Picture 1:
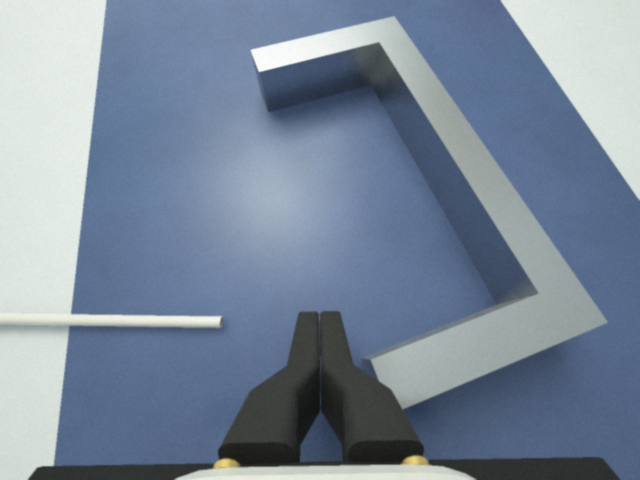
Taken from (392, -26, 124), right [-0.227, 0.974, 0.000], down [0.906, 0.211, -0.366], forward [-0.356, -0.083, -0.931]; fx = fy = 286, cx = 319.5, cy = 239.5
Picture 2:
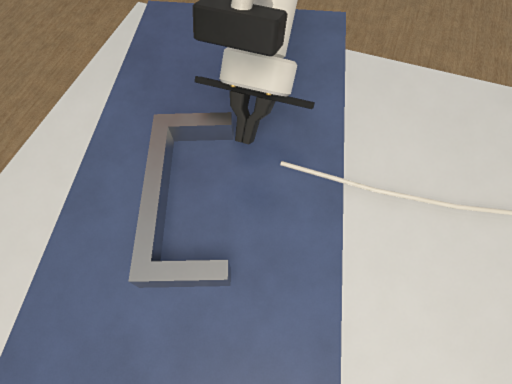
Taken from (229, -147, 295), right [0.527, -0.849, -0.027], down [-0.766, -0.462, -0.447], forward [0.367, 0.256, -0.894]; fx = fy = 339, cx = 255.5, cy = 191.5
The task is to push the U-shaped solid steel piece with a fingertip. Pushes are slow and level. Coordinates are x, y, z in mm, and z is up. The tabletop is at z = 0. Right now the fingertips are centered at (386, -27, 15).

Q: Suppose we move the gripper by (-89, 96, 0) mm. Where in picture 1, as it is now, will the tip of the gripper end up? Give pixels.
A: (574, 180)

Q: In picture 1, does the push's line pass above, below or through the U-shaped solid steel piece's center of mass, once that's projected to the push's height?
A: Below it

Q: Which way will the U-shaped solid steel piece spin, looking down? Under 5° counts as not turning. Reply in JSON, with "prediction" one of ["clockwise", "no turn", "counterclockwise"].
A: {"prediction": "counterclockwise"}
